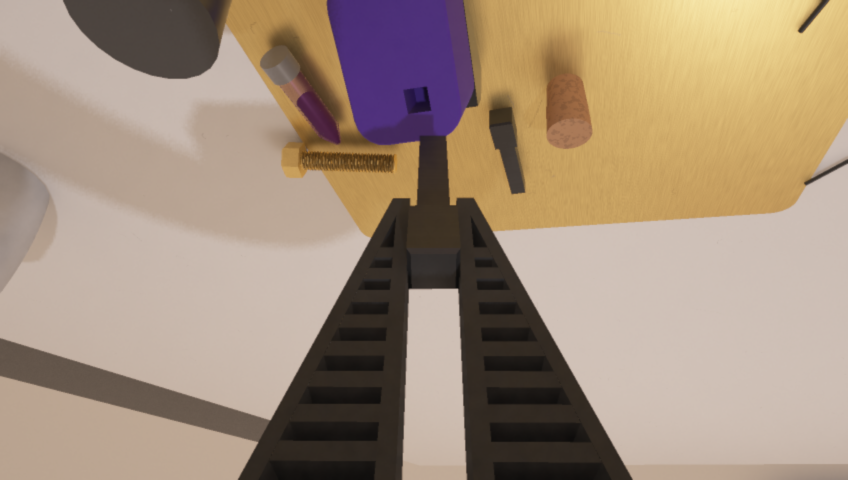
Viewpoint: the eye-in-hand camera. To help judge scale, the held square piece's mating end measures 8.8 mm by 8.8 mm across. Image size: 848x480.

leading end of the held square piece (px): (433, 147)
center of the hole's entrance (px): (417, 100)
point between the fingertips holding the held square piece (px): (433, 212)
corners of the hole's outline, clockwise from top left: (403, 89), (427, 86), (431, 110), (407, 114)
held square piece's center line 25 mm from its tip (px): (433, 185)
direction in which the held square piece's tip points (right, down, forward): [0.02, -0.57, 0.82]
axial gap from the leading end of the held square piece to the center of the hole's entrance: 27.1 mm
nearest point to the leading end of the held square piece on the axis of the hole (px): (400, 121)
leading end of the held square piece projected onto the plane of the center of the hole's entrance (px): (445, 124)

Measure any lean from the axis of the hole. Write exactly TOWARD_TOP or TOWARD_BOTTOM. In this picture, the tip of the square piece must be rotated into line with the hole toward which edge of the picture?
TOWARD_BOTTOM

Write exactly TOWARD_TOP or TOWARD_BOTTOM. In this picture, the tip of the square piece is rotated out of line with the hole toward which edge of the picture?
TOWARD_TOP

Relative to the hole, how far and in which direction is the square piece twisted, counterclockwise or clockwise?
It's twisted 11° clockwise.

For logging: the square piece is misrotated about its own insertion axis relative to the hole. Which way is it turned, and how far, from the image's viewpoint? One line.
clockwise 11 degrees

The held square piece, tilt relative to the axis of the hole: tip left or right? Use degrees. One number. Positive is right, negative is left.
-10

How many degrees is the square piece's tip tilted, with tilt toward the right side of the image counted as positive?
-10°

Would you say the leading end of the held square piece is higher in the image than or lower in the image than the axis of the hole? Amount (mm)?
lower, 8.4 mm

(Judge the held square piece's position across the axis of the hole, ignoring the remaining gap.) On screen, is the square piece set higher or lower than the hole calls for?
lower
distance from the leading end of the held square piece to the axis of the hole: 13.7 mm
